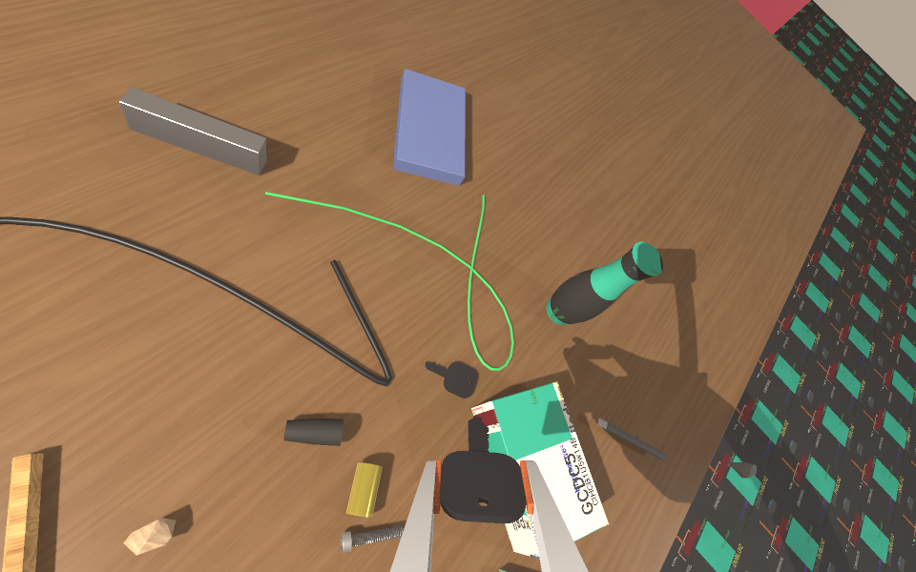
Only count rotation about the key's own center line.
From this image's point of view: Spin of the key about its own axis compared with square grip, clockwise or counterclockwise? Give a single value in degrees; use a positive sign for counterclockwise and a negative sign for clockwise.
-4.2

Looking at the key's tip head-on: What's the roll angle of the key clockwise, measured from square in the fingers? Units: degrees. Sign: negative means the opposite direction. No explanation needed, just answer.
-4.2
